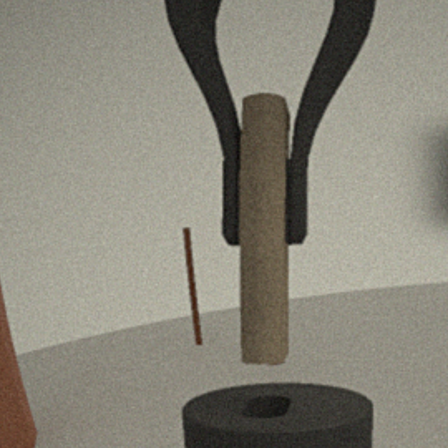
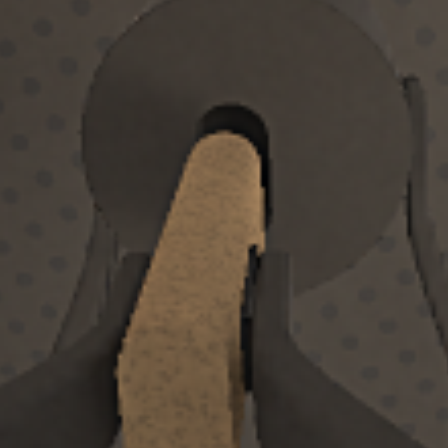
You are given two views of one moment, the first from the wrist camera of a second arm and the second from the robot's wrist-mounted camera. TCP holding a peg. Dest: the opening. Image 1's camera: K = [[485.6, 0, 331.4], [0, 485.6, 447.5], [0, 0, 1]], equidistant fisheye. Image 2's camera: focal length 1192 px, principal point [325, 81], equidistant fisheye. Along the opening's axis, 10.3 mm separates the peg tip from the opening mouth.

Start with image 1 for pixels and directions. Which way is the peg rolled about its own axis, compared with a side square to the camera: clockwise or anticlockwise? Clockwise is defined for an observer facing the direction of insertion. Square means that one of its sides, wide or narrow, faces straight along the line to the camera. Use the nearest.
clockwise

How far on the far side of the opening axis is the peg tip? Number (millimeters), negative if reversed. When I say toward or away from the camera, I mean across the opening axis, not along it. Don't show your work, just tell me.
-0.3

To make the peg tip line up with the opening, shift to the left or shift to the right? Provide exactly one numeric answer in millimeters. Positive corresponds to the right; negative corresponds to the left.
+0.1

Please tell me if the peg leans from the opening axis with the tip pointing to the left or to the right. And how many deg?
0°

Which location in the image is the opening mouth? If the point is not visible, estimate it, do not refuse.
[267, 406]

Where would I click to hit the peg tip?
[266, 357]

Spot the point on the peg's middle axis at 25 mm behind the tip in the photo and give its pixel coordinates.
[265, 233]

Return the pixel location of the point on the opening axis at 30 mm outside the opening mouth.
[265, 259]

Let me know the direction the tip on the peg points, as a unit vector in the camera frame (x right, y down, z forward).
[-0.01, 0.94, 0.34]

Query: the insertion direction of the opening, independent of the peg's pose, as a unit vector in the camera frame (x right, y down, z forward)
[-0.01, 0.94, 0.34]

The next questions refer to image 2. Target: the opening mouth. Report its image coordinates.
[232, 176]

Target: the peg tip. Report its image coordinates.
[226, 206]

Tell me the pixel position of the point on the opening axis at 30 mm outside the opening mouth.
[212, 268]

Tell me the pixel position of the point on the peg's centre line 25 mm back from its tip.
[207, 291]

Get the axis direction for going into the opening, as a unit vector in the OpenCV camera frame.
[-0.01, -0.23, 0.97]

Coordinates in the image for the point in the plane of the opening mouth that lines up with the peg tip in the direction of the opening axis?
[232, 178]

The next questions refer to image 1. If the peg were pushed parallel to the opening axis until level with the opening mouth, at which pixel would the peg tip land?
[267, 406]
